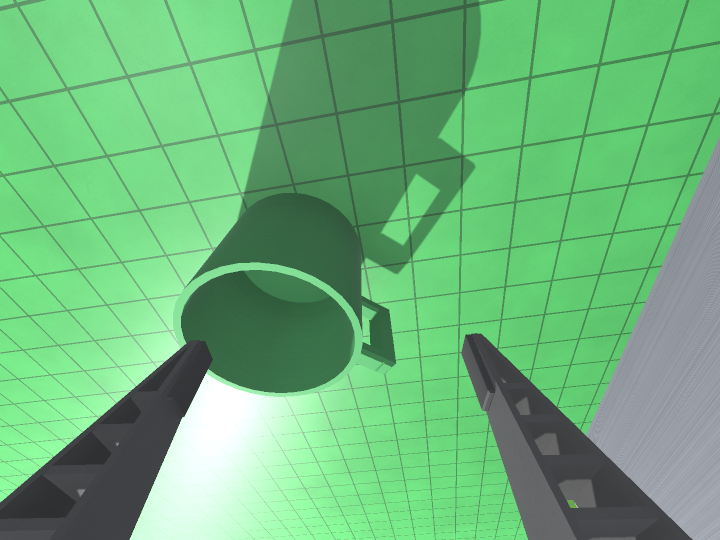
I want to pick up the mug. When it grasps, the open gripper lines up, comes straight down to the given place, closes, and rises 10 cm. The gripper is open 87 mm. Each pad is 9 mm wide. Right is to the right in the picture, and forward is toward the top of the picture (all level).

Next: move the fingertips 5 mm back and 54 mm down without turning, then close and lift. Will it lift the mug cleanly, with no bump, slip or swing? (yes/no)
yes

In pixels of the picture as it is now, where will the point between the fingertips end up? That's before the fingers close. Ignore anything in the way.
(342, 271)

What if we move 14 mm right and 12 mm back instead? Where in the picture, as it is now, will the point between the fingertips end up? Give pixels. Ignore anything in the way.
(376, 369)

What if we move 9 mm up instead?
(334, 367)

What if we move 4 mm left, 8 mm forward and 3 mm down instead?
(321, 323)

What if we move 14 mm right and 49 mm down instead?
(371, 268)

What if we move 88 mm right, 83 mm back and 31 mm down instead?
(497, 406)

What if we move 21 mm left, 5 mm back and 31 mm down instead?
(291, 301)

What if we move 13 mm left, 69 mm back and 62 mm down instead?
(326, 348)
